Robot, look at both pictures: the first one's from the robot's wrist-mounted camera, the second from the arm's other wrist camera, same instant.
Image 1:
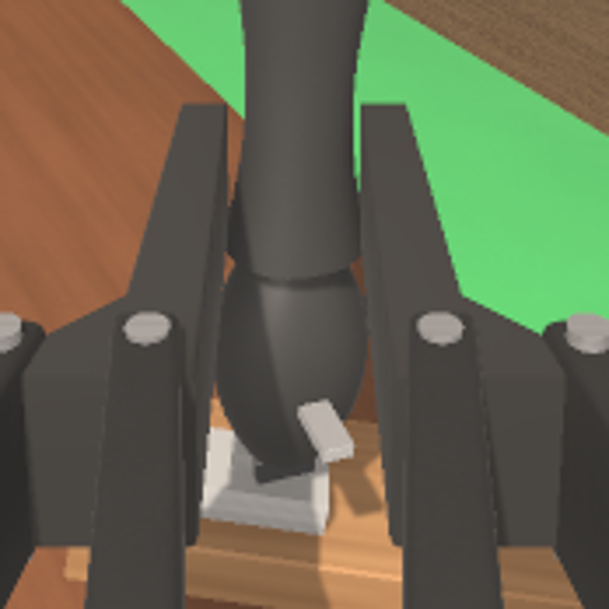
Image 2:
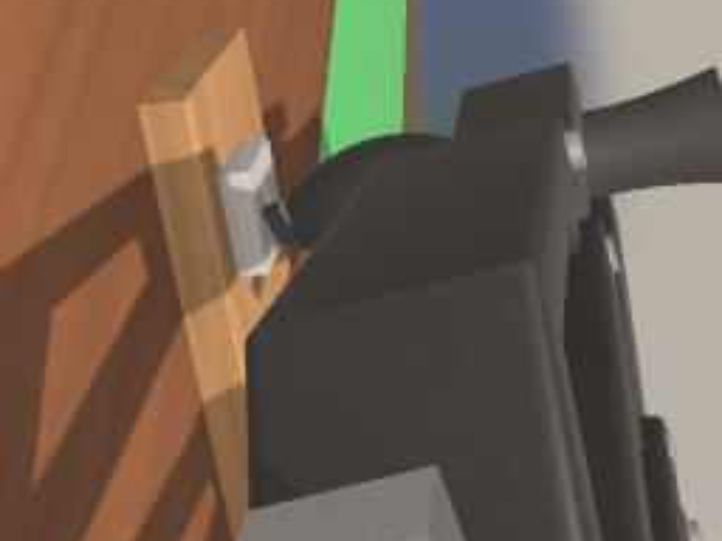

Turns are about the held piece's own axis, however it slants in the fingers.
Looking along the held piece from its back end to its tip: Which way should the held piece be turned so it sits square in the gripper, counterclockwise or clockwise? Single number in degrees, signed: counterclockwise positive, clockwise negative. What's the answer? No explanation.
-21.0
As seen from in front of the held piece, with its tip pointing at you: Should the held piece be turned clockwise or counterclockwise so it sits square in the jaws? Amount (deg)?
Counterclockwise, 21.0 deg
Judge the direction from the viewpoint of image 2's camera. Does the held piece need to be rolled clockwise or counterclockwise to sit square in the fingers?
Clockwise
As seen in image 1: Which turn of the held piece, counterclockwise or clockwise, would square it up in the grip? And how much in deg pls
Clockwise, 21.0 deg
